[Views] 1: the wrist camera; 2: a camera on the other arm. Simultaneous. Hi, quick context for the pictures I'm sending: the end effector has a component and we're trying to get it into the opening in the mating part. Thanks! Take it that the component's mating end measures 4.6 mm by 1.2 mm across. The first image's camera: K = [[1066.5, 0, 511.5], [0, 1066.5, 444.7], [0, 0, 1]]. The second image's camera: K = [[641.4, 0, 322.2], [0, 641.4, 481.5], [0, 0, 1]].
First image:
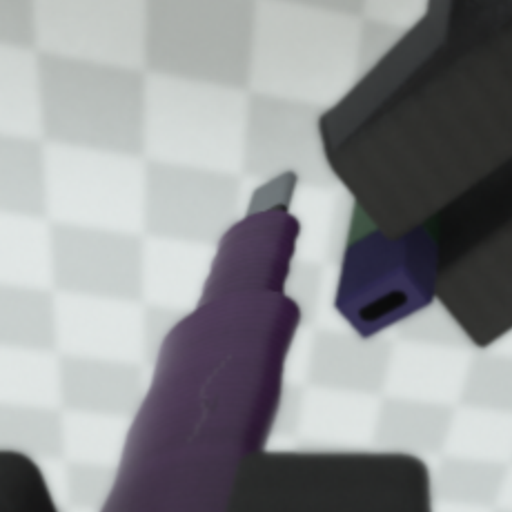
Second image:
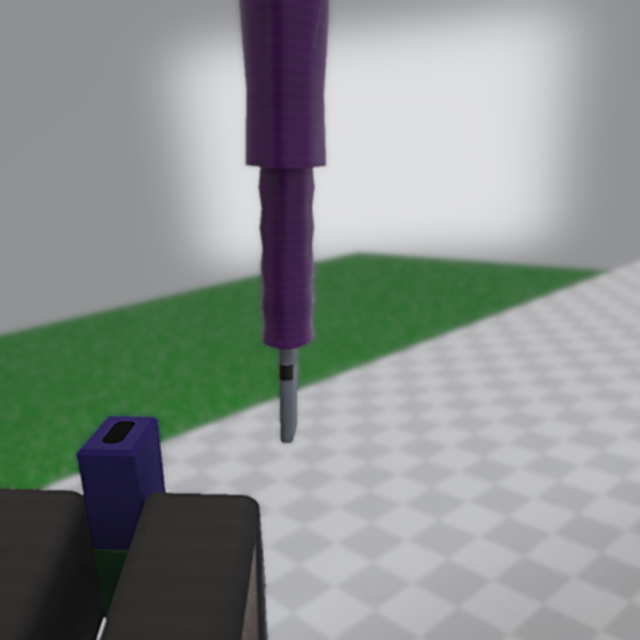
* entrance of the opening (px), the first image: (382, 306)
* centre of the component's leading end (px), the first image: (275, 184)
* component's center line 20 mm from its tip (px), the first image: (232, 323)
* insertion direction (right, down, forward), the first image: [-0.01, -0.68, 0.73]
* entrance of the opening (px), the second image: (118, 431)
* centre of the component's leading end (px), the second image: (288, 434)
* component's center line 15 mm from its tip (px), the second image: (287, 258)
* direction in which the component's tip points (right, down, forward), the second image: [-0.02, 0.89, 0.46]
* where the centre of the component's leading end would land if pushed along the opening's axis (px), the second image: (288, 435)
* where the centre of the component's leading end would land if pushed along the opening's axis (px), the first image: (275, 183)
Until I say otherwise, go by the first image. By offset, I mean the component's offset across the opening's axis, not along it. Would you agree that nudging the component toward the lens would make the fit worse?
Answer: Yes
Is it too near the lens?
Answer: Yes
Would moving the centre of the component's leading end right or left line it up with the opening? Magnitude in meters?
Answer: 0.0115 m right
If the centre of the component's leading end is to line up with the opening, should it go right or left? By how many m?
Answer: 0.0115 m right
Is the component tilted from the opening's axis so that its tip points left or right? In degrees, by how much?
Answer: 0 degrees
